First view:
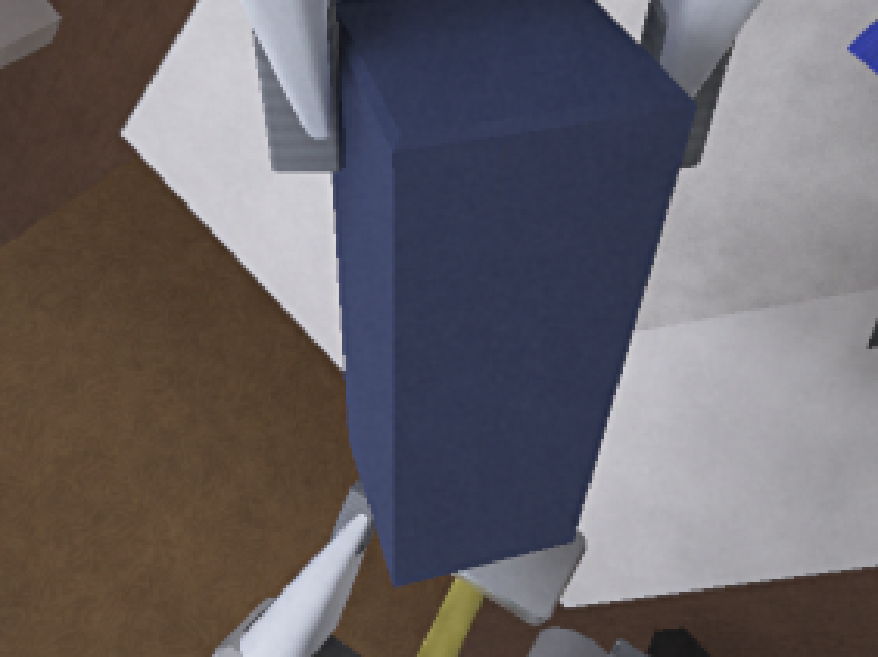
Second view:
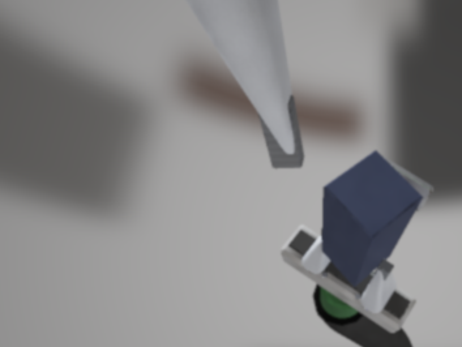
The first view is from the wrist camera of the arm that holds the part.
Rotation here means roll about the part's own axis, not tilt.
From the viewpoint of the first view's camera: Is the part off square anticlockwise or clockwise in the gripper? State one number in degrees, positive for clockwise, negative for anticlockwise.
-15
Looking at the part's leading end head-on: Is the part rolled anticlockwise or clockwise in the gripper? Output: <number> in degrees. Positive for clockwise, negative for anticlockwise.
15
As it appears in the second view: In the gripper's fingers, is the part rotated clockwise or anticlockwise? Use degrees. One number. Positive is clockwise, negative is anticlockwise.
15
